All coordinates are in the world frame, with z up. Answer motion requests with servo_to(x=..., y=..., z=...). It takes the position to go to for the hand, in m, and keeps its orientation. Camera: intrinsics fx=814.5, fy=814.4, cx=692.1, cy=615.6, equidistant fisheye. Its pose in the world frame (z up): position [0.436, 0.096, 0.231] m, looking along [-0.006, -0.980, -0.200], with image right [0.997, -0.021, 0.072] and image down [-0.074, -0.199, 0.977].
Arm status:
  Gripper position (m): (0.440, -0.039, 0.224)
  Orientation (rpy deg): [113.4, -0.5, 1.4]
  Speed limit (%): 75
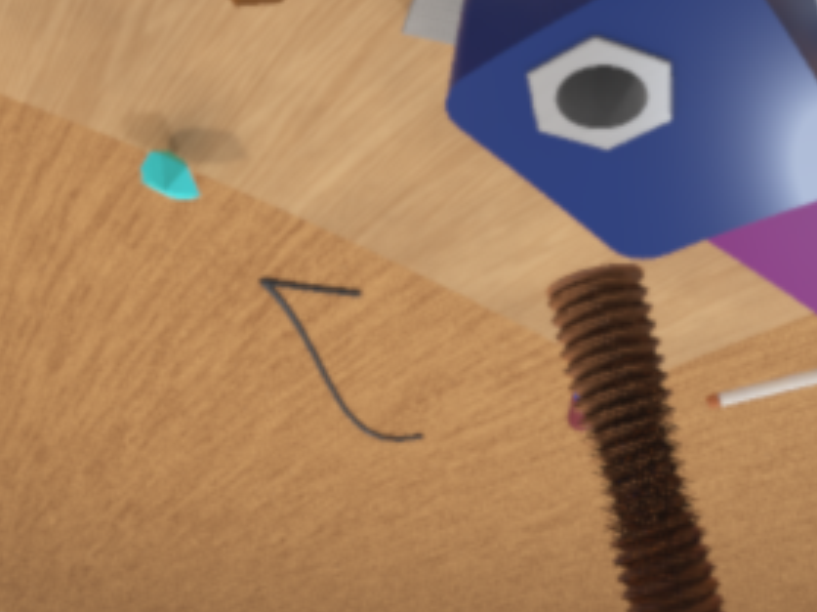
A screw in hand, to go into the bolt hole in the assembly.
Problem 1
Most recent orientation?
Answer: [113.4, -0.5, 1.4]
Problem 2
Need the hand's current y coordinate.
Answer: -0.039 m
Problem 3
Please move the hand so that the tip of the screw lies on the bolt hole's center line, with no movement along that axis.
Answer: servo_to(x=0.442, y=-0.042, z=0.224)
